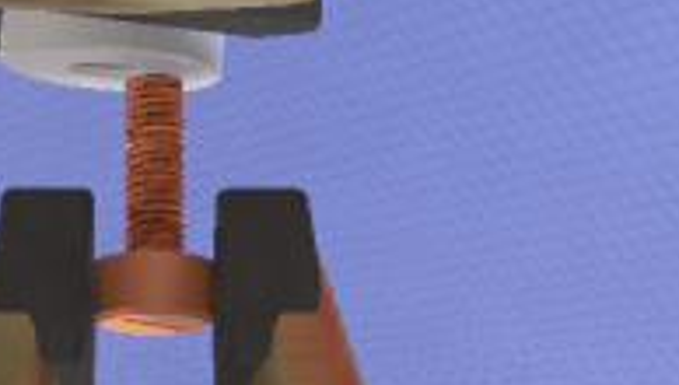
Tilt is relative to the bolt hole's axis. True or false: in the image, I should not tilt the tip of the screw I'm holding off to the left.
True
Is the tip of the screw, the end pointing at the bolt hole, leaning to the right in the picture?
No
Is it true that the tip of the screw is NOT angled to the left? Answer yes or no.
no
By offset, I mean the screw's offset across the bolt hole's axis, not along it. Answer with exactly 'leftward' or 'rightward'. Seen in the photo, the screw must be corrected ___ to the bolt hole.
leftward
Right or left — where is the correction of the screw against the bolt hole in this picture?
Left
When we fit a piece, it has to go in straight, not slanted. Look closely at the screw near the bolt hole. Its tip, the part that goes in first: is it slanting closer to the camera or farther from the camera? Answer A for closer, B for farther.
B
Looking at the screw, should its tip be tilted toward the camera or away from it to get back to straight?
toward
